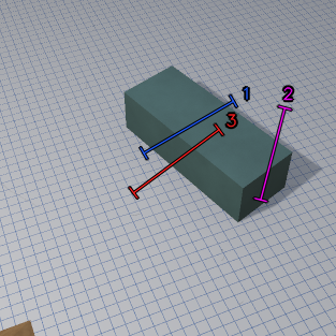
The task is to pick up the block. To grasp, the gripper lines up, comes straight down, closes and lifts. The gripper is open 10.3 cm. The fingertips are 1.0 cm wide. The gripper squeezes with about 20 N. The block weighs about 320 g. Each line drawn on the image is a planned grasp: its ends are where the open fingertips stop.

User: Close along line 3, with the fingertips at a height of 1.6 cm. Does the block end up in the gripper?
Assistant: No
